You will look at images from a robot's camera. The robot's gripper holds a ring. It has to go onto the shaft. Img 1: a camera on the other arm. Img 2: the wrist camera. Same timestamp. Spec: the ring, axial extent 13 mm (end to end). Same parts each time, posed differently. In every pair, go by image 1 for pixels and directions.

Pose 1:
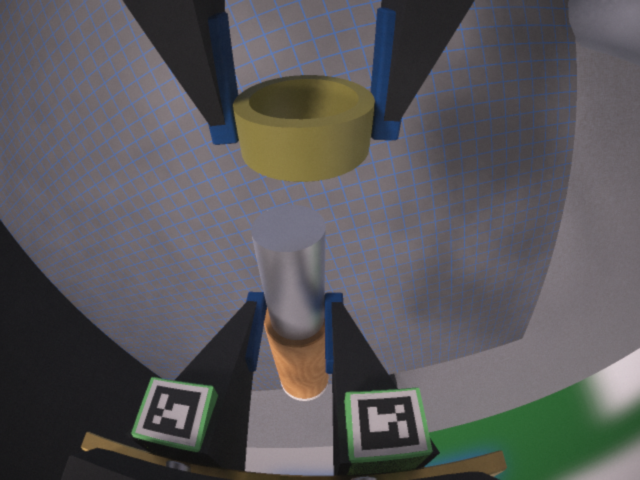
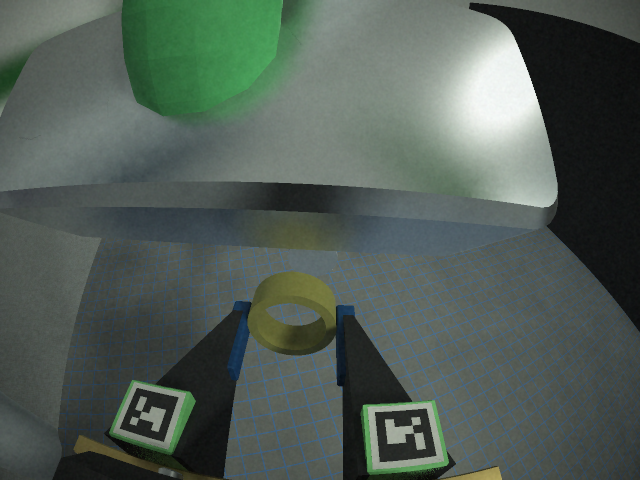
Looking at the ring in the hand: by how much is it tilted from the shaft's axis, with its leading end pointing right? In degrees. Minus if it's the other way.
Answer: +1
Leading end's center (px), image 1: (305, 143)

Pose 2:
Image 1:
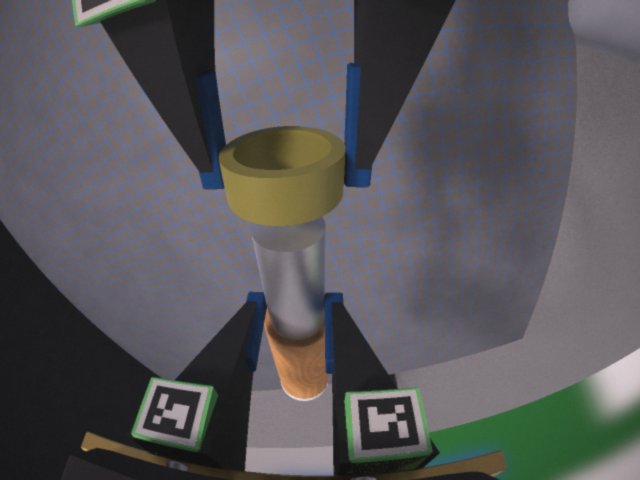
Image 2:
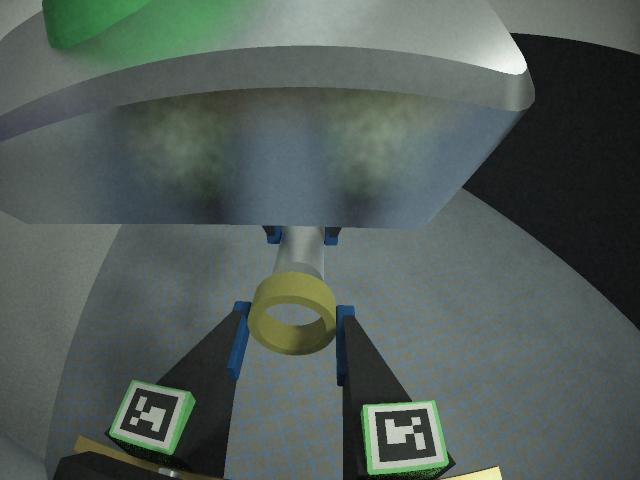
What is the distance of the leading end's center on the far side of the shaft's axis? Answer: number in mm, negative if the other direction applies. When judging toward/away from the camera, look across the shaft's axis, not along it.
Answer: 0.0
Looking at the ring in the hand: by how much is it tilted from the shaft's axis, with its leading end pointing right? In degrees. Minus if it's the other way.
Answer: 0
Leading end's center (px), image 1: (285, 190)

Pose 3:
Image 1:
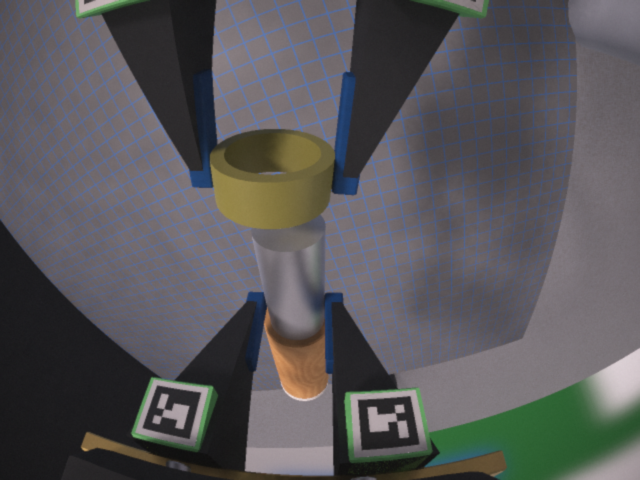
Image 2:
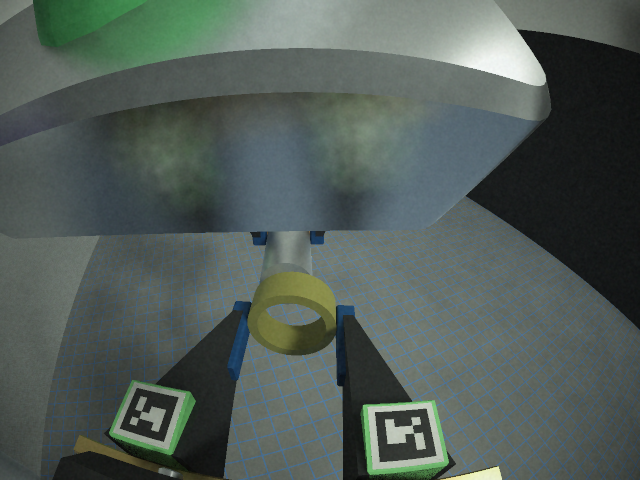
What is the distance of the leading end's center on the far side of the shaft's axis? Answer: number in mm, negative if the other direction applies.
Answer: +0.7
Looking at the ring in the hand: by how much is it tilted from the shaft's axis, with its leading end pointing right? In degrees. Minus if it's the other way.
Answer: -4
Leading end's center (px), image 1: (272, 193)

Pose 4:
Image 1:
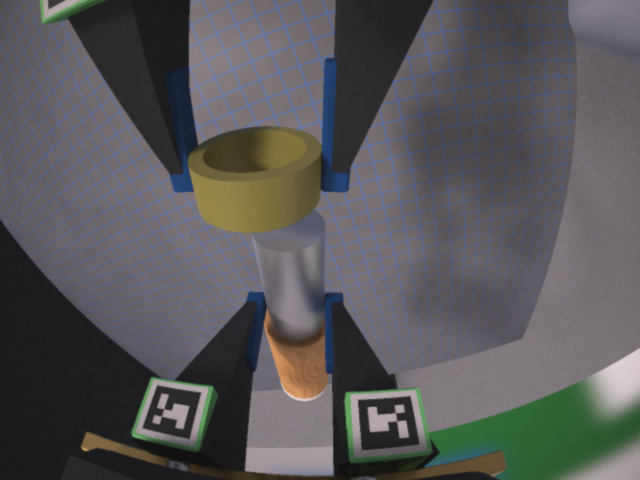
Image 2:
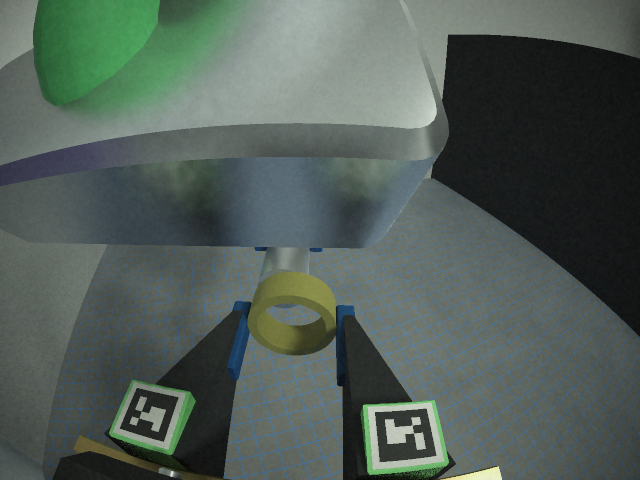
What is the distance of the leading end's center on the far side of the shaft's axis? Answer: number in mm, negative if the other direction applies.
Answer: -3.8
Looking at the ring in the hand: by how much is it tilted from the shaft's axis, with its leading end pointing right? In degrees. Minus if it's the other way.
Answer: -2
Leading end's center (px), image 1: (258, 194)

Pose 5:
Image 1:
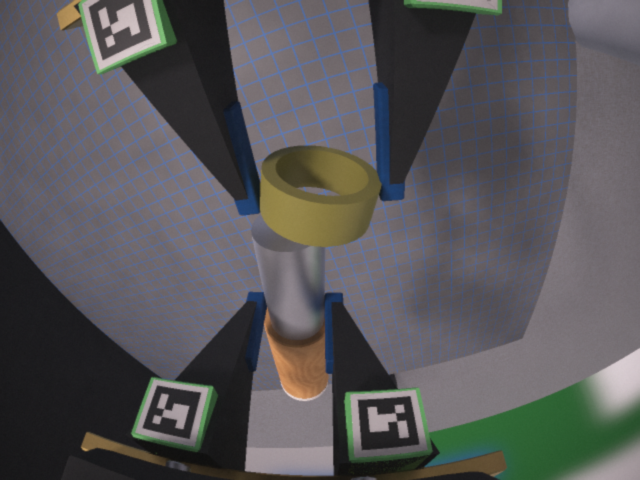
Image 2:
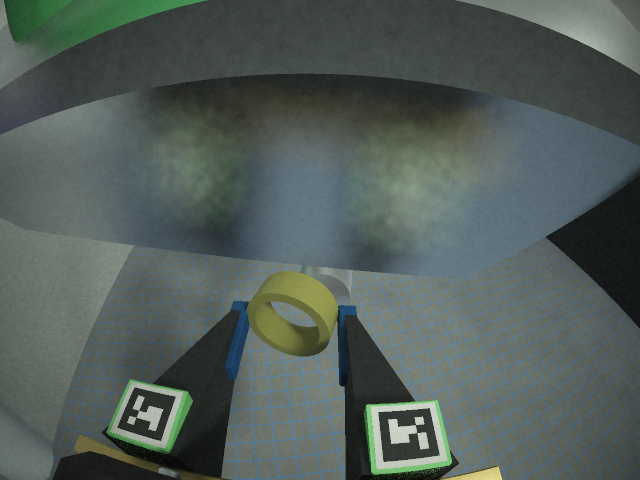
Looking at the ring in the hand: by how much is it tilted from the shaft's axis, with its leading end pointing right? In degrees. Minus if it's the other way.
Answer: -8
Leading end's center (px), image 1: (315, 209)
